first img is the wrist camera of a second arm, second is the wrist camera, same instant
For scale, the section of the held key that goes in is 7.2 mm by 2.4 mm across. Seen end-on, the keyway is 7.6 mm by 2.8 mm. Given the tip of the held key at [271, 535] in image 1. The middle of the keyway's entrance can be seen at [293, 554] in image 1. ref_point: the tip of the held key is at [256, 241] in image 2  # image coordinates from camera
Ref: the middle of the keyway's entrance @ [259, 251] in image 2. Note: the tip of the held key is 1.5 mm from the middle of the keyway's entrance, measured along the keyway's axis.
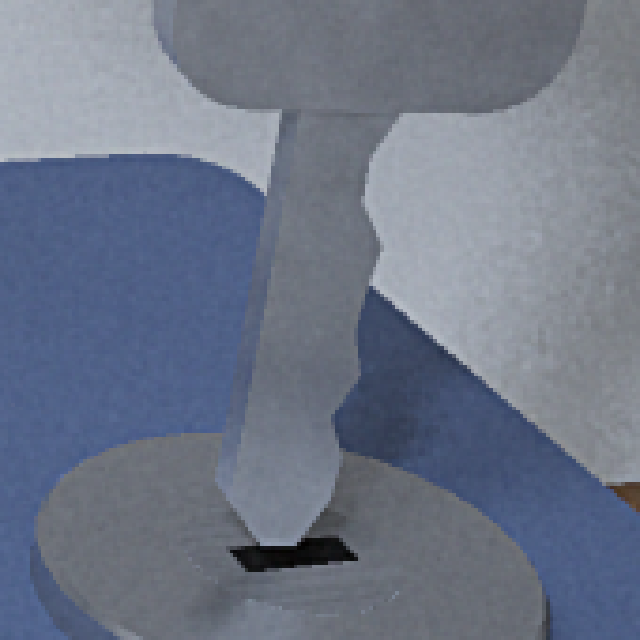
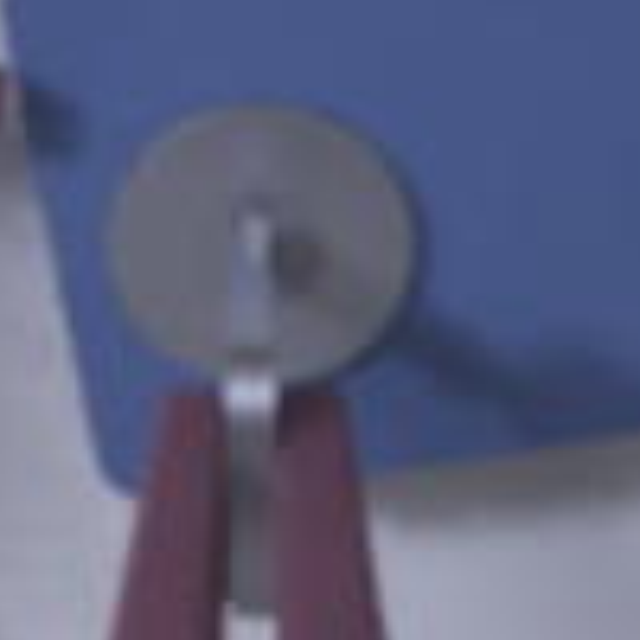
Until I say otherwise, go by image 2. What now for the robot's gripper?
Roll the held key 8° anticlockwise, as seen from its tail end. Move the held key 1.8 mm further from the camera. Then guide it straight in.

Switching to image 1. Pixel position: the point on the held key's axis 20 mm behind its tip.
[329, 225]

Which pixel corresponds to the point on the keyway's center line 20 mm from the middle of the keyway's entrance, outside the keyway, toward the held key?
[352, 247]

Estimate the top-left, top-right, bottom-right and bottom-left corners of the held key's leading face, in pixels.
[246, 525], [280, 524], [295, 545], [261, 546]

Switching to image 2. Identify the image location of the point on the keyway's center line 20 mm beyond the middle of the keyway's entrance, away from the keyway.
[258, 339]

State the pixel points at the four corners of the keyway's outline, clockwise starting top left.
[239, 218], [267, 214], [279, 284], [251, 288]

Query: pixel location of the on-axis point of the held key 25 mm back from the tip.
[254, 354]

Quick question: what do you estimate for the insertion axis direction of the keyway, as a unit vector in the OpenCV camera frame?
[-0.01, -0.25, 0.97]

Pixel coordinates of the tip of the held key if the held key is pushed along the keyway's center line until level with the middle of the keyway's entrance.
[256, 235]

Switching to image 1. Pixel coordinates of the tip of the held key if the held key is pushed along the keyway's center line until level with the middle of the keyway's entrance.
[266, 557]
